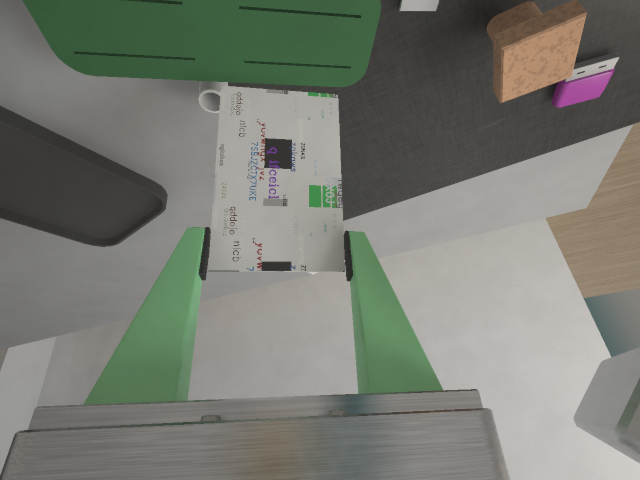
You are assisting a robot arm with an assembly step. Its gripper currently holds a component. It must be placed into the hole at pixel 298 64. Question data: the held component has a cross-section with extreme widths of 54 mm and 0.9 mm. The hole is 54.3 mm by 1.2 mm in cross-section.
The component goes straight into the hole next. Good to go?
No. Swing the component's back end 3 degrees right and 13 degrees closer to the camera, pivoting on its tip. Move the component 9.5 mm right and 2.7 mm farther from the camera. Then guide it straight in.
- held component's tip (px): (280,90)
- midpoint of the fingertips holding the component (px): (279,232)
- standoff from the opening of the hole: 23.1 mm
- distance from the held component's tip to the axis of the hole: 9.9 mm
